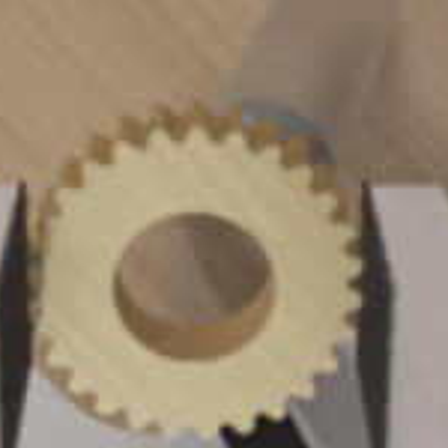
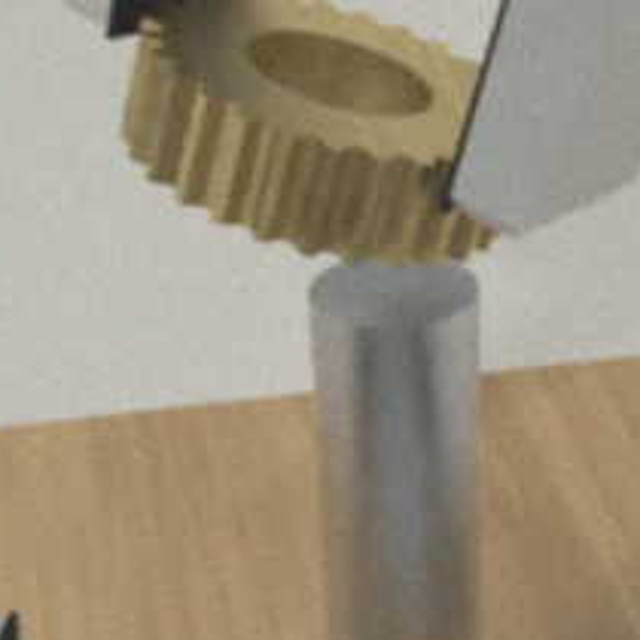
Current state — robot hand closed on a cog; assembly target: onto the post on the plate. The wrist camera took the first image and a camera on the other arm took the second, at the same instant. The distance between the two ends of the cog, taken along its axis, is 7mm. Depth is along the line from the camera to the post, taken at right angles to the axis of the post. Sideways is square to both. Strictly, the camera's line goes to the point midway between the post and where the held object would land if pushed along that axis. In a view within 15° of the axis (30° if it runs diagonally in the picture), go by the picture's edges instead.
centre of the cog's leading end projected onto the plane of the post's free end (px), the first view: (220, 199)

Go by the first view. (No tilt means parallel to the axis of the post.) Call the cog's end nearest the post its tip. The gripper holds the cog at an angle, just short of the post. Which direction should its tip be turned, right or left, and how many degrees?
Right, 10 degrees

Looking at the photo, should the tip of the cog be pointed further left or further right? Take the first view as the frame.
It should be pointed further right.
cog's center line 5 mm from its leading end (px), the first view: (194, 277)
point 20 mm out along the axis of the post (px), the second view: (384, 10)

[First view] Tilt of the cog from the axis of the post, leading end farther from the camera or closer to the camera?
farther

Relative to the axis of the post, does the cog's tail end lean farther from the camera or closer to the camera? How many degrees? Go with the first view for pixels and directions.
closer, 14°
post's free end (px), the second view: (393, 289)
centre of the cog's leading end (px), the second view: (313, 174)

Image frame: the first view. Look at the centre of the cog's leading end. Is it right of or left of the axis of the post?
left
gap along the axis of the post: 9 mm
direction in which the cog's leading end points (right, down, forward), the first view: [0.00, -0.39, 0.92]
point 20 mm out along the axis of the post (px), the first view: (205, 286)
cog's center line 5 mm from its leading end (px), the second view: (331, 105)
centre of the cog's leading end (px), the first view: (194, 253)

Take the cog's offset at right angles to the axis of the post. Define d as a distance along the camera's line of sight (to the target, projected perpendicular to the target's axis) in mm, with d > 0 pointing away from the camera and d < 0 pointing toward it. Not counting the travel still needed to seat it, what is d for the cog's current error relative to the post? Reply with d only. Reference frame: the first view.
5

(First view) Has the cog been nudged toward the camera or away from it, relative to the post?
Away from it
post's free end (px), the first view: (262, 163)
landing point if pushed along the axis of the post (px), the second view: (319, 299)
